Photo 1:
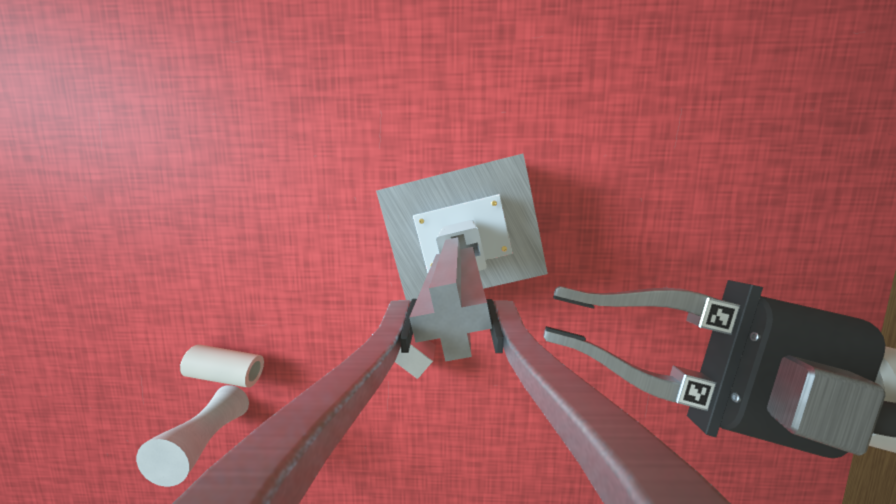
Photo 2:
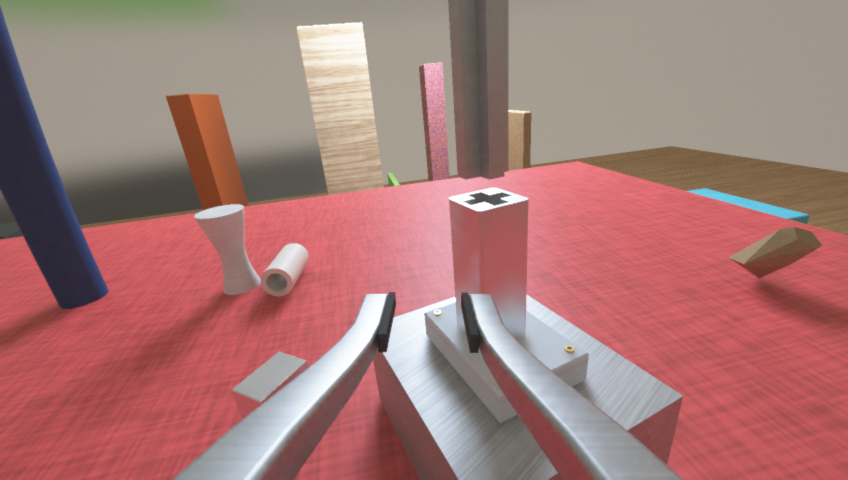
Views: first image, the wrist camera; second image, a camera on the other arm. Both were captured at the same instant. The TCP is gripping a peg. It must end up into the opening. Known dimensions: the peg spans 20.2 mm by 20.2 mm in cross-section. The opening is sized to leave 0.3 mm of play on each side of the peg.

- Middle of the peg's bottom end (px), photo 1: (455,256)
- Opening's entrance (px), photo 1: (461,253)
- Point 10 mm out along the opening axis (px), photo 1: (461,256)
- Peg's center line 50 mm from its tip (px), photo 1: (453,279)
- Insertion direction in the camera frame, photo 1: [0.04, -0.16, 0.99]
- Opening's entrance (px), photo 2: (487,198)
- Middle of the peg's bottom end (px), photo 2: (483,174)
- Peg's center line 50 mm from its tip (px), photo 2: (479,37)
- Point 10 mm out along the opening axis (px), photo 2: (486,174)
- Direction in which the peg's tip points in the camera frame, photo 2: [0.09, 0.92, 0.38]
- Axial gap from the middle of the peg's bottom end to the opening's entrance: 9.7 mm
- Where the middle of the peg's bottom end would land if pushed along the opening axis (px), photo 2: (483,196)
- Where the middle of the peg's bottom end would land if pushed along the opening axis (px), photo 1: (455,253)

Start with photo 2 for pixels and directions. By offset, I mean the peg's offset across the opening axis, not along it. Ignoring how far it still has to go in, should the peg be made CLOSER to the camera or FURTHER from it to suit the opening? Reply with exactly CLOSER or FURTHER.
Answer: CLOSER

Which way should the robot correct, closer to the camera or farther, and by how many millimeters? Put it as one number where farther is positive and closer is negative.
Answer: -2.8 mm

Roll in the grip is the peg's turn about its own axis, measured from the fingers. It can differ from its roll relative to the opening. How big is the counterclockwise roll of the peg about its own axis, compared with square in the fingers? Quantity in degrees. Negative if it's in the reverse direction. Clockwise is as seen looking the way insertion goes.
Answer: 12

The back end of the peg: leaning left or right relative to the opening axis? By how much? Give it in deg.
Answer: 0 deg

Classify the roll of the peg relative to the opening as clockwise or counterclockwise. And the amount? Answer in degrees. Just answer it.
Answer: Clockwise, 2 deg

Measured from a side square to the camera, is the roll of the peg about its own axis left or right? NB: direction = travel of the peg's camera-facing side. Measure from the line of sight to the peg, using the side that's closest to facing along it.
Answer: Right

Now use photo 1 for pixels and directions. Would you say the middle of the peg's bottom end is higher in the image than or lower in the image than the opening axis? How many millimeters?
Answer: Lower, 0.4 mm

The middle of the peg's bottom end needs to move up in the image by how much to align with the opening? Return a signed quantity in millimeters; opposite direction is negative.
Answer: 0.4
